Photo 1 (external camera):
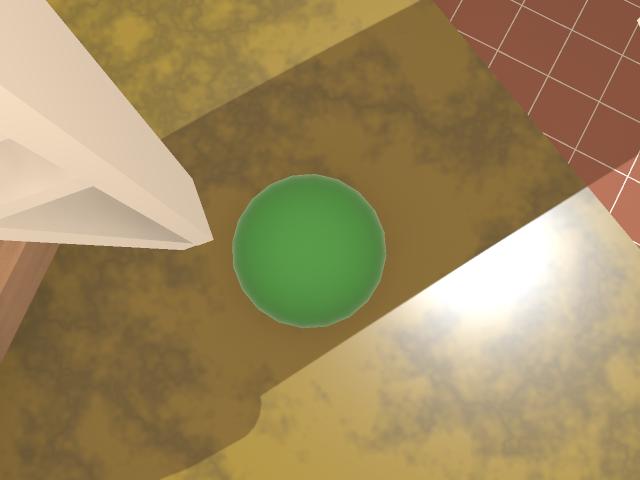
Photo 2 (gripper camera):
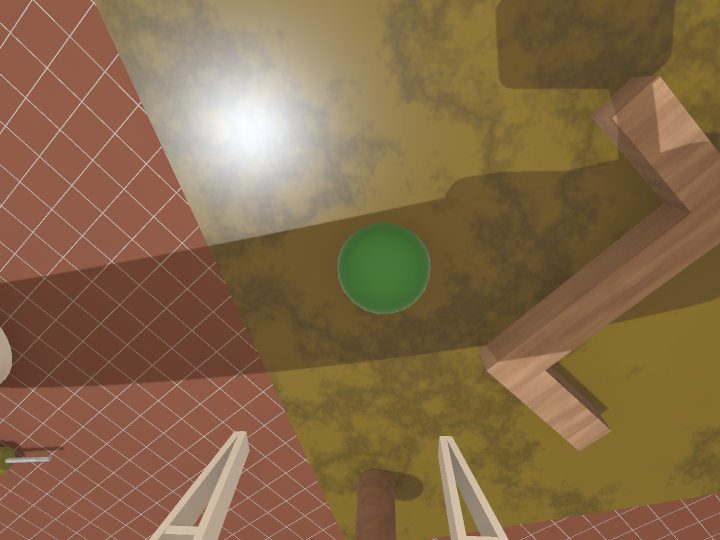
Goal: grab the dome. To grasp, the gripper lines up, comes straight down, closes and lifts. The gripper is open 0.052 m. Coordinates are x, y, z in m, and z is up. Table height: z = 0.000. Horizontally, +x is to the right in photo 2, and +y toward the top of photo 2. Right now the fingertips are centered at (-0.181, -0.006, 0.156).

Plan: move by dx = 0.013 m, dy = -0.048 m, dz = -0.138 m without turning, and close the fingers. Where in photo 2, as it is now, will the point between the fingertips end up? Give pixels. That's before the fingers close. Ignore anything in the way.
(383, 331)

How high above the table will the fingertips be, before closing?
0.018 m

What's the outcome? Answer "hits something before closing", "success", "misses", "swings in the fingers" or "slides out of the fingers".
misses
